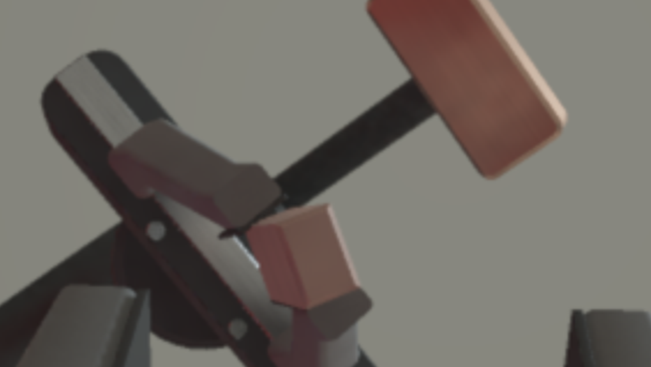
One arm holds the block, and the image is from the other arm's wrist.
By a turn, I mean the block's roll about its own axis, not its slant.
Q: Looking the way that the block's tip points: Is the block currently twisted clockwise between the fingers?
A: no
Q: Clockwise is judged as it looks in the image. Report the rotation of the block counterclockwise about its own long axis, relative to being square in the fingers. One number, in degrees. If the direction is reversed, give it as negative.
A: -19
